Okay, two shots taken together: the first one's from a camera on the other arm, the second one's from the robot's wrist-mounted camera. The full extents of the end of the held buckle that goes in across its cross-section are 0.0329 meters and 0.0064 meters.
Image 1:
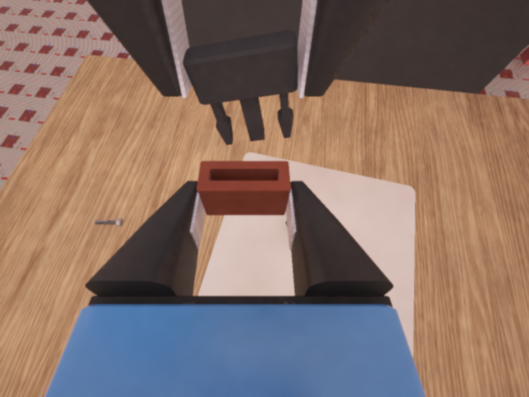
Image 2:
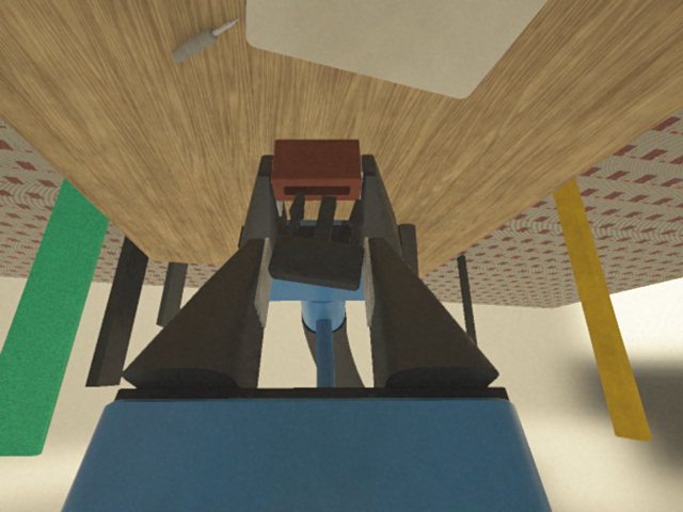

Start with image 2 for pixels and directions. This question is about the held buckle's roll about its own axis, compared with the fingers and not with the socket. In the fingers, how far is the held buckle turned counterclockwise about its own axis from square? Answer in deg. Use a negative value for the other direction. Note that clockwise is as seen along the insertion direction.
0.0
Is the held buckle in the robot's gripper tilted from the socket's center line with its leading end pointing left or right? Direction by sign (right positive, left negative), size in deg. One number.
9.5
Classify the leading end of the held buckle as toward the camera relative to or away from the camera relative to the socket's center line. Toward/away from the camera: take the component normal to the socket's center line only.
toward
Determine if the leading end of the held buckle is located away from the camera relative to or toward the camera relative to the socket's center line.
toward
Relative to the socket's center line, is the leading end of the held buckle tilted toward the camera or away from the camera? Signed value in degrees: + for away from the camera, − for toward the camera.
-0.4
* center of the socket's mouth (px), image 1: (244, 174)
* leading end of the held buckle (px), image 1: (257, 136)
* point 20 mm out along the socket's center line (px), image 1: (242, 146)
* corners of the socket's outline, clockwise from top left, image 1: (209, 168), (278, 168), (279, 180), (208, 180)
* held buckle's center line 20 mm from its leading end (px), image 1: (249, 99)
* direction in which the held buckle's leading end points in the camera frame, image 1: [0.17, 0.49, 0.85]
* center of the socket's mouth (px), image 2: (316, 190)
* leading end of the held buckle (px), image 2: (329, 199)
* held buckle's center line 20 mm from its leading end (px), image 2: (322, 237)
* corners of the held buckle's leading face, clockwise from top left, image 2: (297, 191), (362, 199), (361, 208), (298, 199)
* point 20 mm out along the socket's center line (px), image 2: (316, 224)
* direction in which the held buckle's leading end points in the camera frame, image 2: [0.16, -0.88, 0.45]
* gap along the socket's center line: 14.2 mm
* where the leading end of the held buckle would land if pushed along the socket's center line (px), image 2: (329, 175)
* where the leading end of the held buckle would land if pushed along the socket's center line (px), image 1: (257, 156)
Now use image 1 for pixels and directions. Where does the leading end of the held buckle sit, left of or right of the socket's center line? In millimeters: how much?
6.8 mm right
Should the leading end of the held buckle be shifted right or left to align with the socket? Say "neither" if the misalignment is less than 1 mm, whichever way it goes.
left
